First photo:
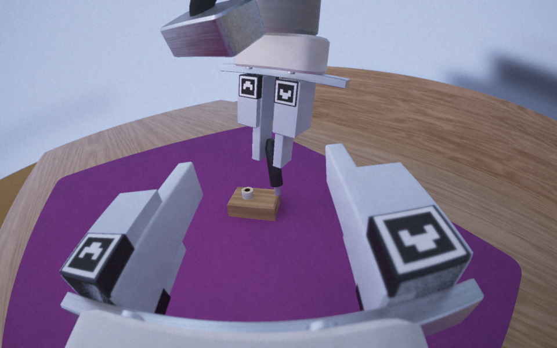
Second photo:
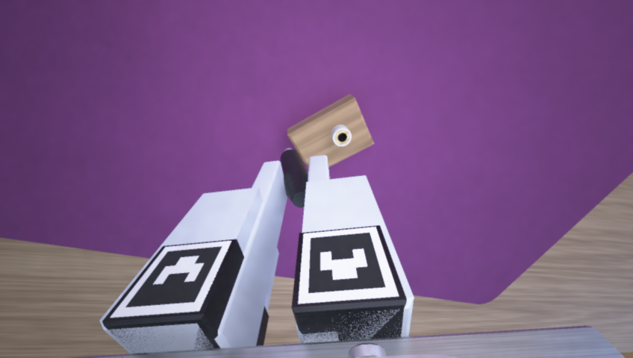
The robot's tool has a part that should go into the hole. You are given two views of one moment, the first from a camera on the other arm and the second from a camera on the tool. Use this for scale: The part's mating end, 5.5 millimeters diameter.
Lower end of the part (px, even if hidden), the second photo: (288, 152)
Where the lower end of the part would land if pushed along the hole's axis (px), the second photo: (288, 150)
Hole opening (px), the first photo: (247, 190)
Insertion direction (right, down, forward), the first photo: [0.02, 0.88, 0.47]
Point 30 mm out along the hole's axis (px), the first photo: (244, 162)
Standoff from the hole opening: 3 mm
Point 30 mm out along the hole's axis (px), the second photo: (354, 156)

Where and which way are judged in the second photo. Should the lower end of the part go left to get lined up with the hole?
No

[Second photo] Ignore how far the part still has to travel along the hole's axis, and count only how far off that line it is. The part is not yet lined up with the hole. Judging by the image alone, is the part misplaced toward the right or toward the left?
Toward the left

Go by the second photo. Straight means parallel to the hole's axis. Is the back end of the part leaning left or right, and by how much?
Right, 6°

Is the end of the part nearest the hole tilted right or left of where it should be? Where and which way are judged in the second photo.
left
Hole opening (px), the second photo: (342, 137)
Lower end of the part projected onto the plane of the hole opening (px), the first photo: (278, 197)
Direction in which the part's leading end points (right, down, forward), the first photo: [0.11, 0.90, 0.42]
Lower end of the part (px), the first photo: (278, 195)

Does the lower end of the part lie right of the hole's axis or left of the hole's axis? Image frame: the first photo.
Right

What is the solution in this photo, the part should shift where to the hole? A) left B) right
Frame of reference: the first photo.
A
